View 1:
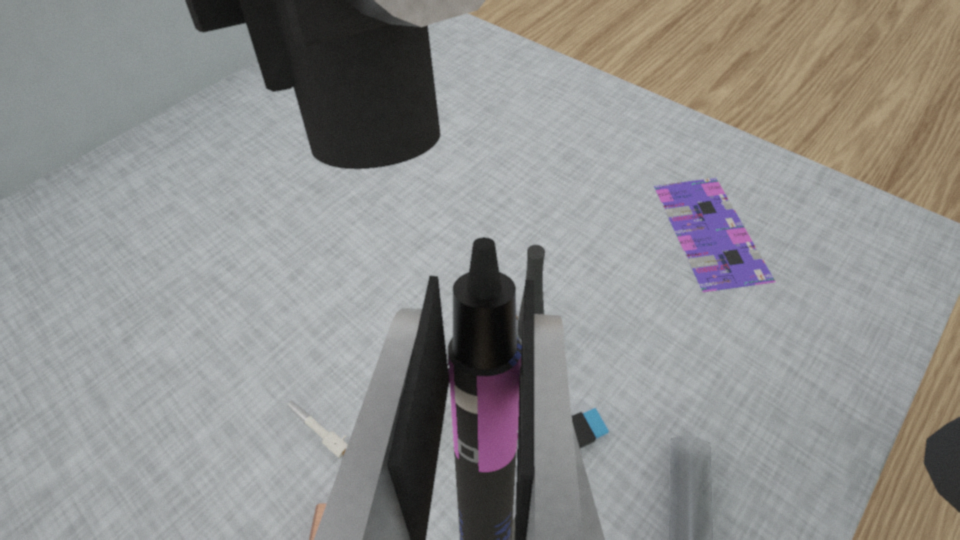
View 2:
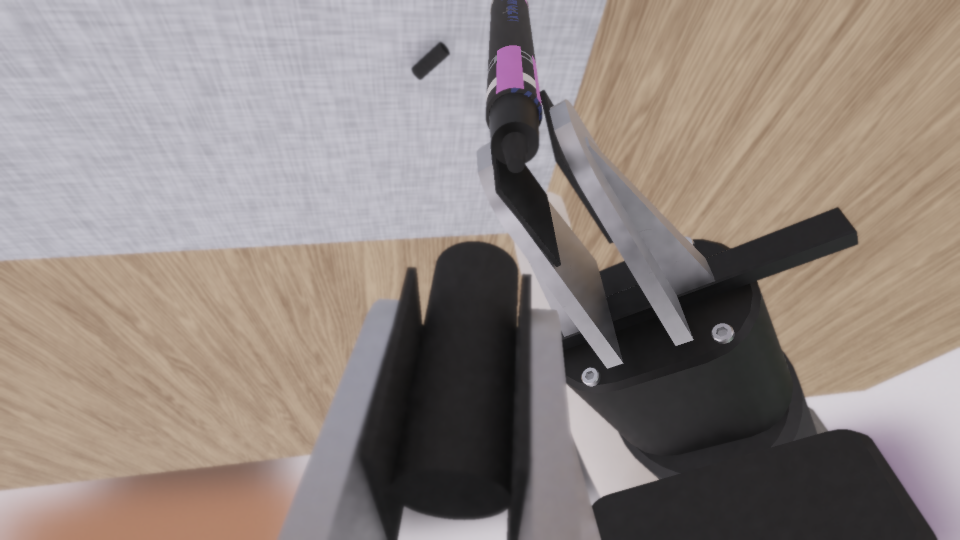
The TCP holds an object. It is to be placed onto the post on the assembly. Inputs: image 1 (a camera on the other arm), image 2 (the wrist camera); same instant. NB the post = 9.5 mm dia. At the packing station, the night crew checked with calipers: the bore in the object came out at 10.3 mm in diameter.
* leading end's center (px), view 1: (377, 143)
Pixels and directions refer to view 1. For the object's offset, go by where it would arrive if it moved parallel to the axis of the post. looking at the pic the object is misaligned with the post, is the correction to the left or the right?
to the right
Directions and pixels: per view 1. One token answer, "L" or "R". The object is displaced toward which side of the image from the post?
L
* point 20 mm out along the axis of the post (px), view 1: (482, 80)
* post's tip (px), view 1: (483, 243)
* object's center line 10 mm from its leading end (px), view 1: (356, 38)
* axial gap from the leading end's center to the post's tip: 15.1 mm
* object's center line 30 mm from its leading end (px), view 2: (455, 453)
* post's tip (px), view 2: (515, 165)
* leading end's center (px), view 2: (476, 271)
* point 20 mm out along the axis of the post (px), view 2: (519, 241)
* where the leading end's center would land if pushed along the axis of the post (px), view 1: (393, 263)
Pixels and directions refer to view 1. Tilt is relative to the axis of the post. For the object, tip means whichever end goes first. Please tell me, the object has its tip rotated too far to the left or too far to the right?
Too far to the right.
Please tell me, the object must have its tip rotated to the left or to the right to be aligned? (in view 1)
To the left.
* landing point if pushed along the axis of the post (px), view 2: (479, 214)
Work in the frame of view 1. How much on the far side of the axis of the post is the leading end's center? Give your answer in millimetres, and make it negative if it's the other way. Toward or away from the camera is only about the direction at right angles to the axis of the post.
-3.2
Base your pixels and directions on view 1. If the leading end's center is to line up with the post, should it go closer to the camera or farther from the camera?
farther
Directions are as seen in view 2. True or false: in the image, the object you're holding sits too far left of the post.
True
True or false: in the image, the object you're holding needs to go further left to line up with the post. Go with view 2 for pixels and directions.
False
